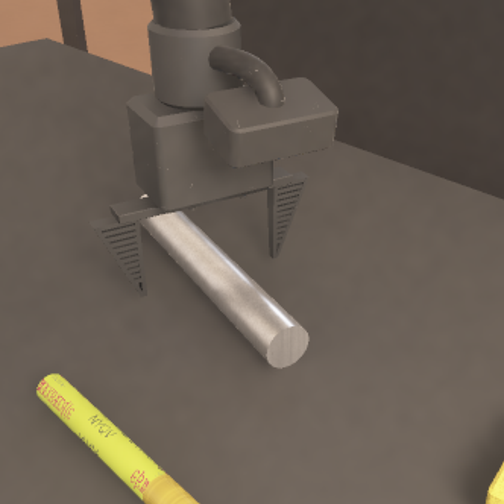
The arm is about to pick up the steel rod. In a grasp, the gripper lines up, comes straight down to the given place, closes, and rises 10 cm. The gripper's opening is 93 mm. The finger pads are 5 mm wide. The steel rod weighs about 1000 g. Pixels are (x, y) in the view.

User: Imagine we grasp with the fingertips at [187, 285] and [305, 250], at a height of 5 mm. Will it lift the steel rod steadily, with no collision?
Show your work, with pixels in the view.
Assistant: Way in: clear.
The fingers overlap it by 24 mm from their tips.
Width at the pads: 28 mm
Once gripped, the pads press on it head-on.
Weight: about 1000 g
Center of mass: [210, 268], 2 mm horizontally from the middle of where it's gripped
The pads can hold that.
Answer: Yes
